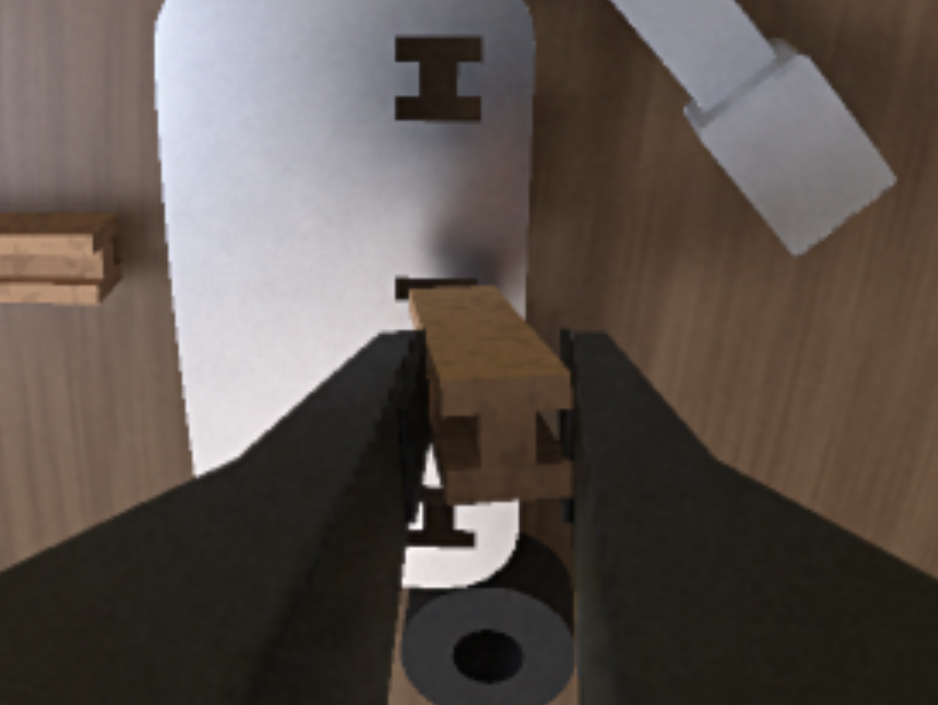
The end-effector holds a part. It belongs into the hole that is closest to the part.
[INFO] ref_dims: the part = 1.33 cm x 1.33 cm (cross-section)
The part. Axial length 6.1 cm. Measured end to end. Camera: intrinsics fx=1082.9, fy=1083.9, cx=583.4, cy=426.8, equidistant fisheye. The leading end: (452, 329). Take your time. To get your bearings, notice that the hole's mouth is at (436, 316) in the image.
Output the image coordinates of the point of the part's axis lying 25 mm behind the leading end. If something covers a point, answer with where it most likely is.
(469, 363)
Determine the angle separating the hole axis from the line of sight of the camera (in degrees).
23
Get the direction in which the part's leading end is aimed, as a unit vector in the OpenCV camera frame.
[-0.21, -0.27, 0.94]
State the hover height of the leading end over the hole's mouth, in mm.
11.6
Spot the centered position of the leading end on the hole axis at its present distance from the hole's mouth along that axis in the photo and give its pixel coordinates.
(430, 344)
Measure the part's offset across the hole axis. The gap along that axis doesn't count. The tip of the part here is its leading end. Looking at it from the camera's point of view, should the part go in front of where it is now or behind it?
behind
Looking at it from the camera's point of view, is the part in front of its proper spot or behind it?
front
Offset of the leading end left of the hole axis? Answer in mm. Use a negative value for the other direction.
-3.0
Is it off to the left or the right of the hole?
right
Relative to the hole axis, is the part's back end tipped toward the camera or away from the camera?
toward
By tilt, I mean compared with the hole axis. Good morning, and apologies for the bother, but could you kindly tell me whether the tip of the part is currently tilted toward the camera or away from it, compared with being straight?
Away
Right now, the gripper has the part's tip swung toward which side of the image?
Left
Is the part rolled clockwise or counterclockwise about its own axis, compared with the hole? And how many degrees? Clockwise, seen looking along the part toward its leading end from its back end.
2° counterclockwise
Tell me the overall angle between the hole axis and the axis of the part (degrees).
16
